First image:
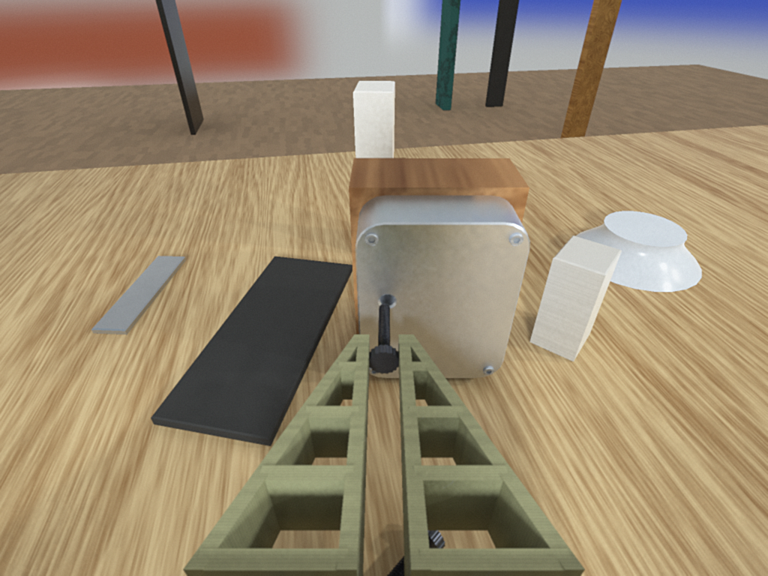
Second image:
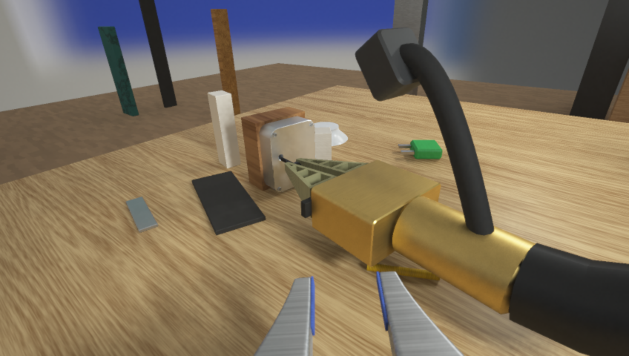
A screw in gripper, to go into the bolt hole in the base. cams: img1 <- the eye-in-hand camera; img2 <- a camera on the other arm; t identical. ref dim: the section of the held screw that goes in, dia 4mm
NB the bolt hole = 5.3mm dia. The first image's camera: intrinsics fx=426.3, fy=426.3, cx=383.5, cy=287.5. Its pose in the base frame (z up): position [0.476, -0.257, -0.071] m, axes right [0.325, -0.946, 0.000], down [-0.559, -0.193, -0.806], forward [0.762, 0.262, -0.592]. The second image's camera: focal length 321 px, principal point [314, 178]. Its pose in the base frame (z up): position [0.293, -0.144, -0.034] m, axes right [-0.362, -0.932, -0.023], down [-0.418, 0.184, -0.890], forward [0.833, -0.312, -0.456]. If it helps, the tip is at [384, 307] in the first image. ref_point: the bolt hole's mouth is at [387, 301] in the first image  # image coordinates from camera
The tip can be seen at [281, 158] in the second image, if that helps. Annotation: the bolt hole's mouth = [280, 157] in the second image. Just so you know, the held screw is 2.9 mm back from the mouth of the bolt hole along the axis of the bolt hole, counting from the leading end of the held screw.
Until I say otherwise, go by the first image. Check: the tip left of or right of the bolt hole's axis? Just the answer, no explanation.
Left

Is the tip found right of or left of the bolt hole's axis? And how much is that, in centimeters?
0.11 cm left
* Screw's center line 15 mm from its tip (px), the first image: [384, 336]
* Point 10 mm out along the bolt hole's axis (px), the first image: [387, 319]
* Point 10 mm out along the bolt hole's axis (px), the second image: [286, 160]
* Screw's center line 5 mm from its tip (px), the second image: [284, 160]
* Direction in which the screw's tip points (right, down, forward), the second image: [-0.64, -0.34, 0.69]
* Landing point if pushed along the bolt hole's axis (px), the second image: [280, 158]
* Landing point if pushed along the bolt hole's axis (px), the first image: [384, 302]
